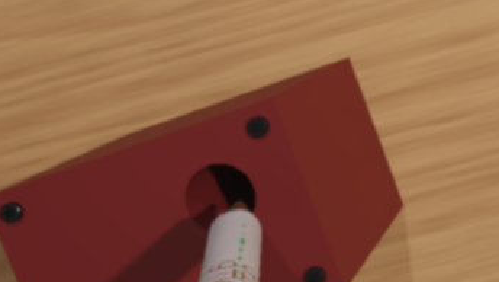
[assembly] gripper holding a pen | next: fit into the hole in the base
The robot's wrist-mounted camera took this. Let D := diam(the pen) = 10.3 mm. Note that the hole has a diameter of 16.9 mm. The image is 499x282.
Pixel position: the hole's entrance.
(220, 198)
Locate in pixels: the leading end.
(239, 200)
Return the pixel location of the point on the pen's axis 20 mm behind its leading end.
(235, 232)
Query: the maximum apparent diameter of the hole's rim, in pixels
72
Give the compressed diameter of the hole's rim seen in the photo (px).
69
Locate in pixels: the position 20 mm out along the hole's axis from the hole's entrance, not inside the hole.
(182, 226)
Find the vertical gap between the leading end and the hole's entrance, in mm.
2.7
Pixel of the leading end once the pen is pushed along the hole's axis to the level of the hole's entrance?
(244, 197)
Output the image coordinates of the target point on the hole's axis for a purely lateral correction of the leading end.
(215, 201)
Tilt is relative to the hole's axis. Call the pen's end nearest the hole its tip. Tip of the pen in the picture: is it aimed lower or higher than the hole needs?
higher
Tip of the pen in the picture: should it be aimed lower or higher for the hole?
lower
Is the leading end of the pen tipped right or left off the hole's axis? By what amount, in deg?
19 deg left
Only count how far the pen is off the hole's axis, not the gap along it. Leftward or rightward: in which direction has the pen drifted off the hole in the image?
Rightward
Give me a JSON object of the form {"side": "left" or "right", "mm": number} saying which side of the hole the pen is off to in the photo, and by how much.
{"side": "right", "mm": 5.6}
